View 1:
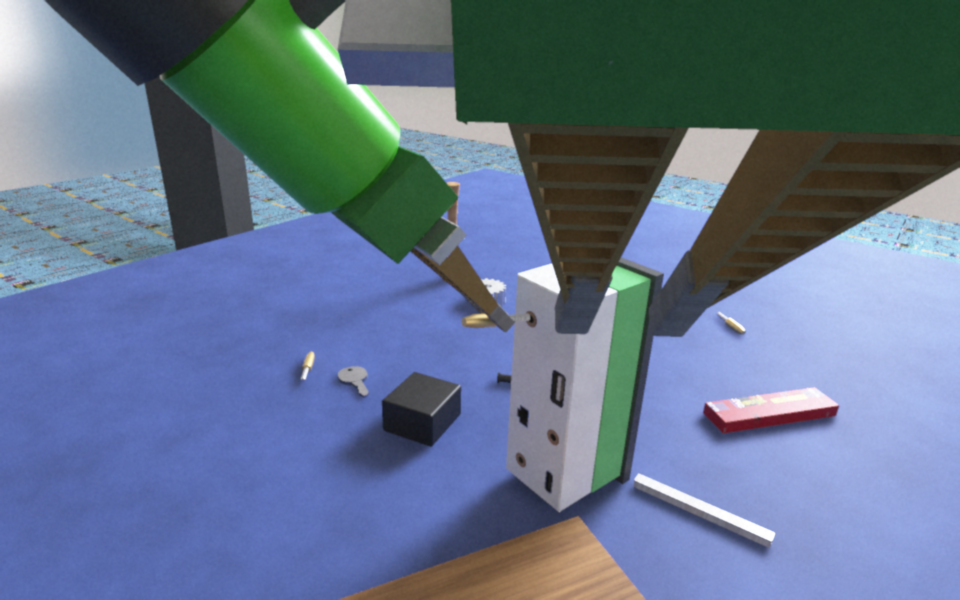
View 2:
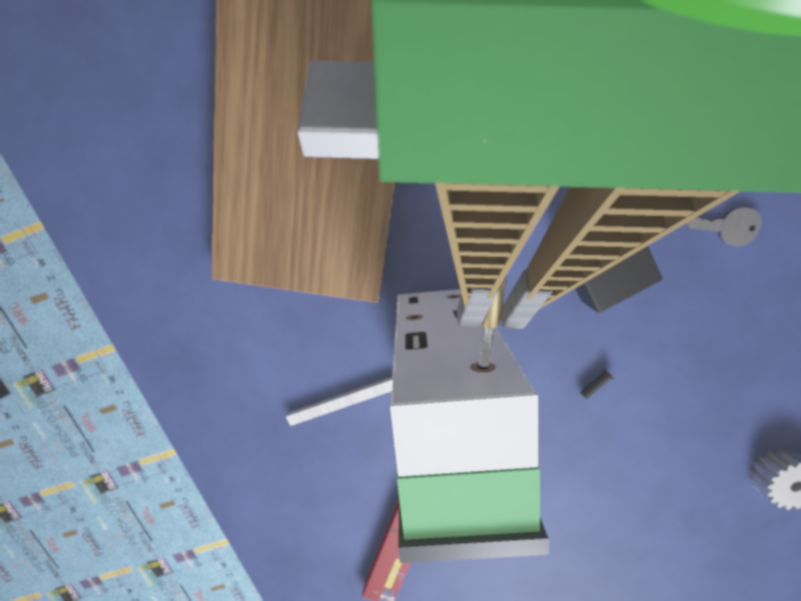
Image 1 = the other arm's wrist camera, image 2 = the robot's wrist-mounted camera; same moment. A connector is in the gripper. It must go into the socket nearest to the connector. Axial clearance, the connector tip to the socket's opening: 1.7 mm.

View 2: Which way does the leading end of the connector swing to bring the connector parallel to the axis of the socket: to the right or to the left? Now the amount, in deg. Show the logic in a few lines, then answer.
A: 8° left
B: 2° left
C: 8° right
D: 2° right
Leading end at (483, 364)
20 mm back along its center line: (490, 318)
If it were straight, that would be at (481, 314)
The difference has a component of 8.3 px to the right
At about 2.83 px/mm, that's 8.3 / 2.83 = 2.9 mm
Its back end leans asin(2.9 / 20) = 8° that way, so its leading end points to the left
Final answer: C
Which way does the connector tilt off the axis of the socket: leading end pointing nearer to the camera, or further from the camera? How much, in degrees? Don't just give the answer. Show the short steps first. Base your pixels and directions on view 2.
Leading end at (483, 364)
20 mm back along its center line: (490, 318)
If it were straight, that would be at (481, 314)
The difference has a component of 2.6 px nearer to the camera
At about 0.91 px/mm, that's 2.6 / 0.91 = 2.9 mm
Its back end leans asin(2.9 / 20) = 8° that way, so its leading end points further from the camera
Final answer: further, 8°
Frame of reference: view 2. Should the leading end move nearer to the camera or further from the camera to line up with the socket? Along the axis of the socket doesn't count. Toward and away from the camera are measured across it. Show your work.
View 2: leading end at (483, 364), socket at (482, 367)
View 1: leading end at (528, 317), socket at (530, 319)
Let g be the gap along the axis, d the offset away from view 2's camera, and s the offset to the right in view 2
s ≈ 0.4 mm
In view 2 it looks 0.8 mm out along the axis: 0.9 g + 0.44 d = 0.8
In view 1 it looks -1.5 mm across the axis (down is positive): 0.72 d - 0.69 s = -1.5
Solving: g = 1.7 mm, d = -1.7 mm
Final answer: further
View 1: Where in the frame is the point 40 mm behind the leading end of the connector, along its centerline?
(467, 321)
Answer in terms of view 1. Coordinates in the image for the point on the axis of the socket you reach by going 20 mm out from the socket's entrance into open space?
(503, 328)
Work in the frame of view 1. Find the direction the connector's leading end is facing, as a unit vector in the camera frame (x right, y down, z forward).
[0.83, -0.05, 0.55]
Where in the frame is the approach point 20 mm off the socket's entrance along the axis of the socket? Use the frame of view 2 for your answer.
(480, 317)
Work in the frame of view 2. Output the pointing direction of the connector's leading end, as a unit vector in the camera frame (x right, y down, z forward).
[-0.02, 0.90, 0.43]
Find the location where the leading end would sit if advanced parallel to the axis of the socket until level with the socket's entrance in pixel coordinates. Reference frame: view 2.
(483, 369)
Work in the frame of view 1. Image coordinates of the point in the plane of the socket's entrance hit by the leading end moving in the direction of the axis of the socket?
(531, 316)
